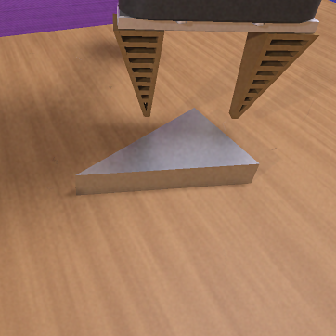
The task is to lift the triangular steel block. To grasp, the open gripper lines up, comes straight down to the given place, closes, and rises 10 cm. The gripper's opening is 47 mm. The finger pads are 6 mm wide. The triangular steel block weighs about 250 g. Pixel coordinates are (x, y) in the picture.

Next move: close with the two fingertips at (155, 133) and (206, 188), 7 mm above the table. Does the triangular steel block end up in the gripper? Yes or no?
Yes
